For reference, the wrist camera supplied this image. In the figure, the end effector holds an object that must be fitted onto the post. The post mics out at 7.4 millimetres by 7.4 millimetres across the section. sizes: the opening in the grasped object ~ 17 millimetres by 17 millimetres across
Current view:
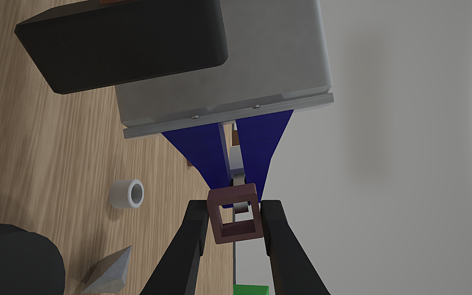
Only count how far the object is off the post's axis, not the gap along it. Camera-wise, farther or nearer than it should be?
Nearer
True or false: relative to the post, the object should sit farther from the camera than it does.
True
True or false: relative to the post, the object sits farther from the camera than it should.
False
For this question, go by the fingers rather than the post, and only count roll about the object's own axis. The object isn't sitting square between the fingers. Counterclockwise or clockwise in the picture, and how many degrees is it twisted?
Counterclockwise, 10°
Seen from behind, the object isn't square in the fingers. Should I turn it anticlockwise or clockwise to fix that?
clockwise
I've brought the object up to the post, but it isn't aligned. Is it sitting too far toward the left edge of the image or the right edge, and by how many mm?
The left edge, 2.7 mm
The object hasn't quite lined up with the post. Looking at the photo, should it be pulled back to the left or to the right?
It should be pulled back to the right.
